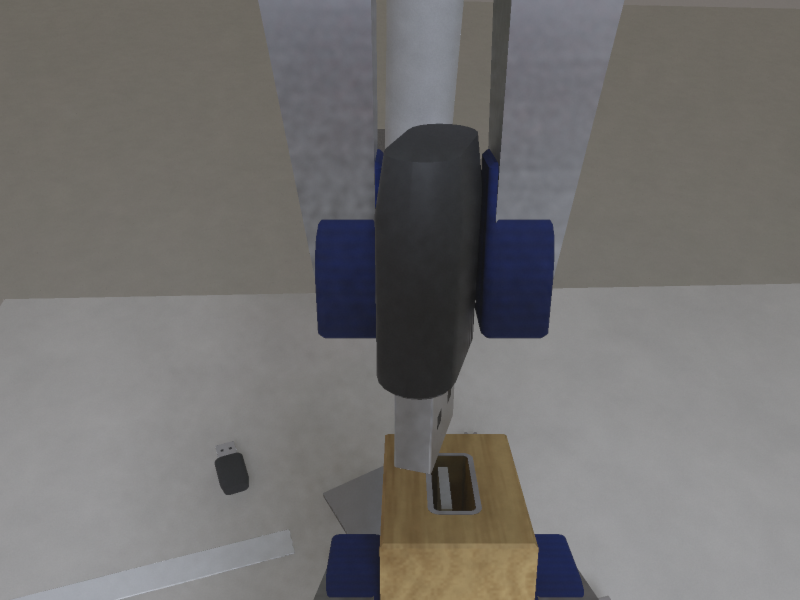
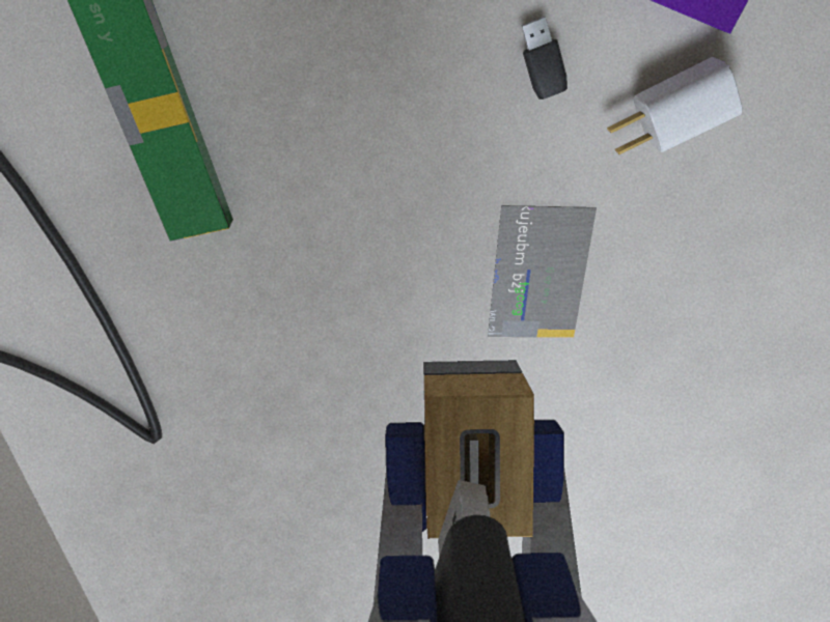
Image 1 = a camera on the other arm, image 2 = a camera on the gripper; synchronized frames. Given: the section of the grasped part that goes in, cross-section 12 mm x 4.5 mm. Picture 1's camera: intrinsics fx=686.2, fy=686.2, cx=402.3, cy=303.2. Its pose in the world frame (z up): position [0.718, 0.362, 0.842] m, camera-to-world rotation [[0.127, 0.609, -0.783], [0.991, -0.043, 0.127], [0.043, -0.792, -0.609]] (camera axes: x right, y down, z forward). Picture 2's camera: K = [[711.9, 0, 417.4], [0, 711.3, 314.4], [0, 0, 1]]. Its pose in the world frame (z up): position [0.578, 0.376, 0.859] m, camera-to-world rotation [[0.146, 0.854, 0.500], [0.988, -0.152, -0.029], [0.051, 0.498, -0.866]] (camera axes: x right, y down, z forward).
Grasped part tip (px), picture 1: (425, 440)
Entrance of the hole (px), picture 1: (451, 481)
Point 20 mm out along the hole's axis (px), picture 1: (455, 341)
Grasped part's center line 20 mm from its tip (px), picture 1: (429, 296)
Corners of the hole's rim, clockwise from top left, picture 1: (429, 455), (467, 455), (476, 511), (433, 511)
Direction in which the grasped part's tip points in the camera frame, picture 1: [-0.01, 0.88, 0.47]
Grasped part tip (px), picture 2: (461, 513)
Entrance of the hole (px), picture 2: (479, 469)
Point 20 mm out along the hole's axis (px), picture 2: (492, 526)
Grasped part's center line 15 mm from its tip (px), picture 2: (468, 578)
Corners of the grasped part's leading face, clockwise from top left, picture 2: (458, 478), (485, 485), (464, 546), (437, 540)
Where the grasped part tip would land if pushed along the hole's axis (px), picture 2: (458, 490)
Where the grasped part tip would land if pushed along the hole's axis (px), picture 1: (424, 498)

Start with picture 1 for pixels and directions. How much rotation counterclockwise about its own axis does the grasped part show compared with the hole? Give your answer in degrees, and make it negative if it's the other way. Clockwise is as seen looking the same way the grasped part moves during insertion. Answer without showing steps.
-16

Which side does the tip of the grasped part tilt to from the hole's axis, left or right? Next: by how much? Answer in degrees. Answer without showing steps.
1° left

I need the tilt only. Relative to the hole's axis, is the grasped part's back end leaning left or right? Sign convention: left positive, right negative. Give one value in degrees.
-1

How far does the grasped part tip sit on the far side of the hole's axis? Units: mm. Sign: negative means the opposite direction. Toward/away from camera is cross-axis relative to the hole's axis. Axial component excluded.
-4.0

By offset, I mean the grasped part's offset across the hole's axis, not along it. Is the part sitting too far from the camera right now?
No

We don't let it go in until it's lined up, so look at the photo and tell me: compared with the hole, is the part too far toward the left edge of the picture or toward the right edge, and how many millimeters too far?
Toward the left edge, 3.5 mm

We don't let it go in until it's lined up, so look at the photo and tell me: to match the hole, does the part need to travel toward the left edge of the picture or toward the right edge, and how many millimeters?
Toward the right edge, 3.5 mm

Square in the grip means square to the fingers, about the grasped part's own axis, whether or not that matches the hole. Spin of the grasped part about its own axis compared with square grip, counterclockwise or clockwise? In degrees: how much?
16° clockwise

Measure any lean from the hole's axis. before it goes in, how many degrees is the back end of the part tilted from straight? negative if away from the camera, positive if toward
+9°

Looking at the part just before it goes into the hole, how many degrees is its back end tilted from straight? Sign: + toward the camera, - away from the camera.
+9°

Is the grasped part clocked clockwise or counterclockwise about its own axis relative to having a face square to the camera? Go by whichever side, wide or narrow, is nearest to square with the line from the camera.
Clockwise
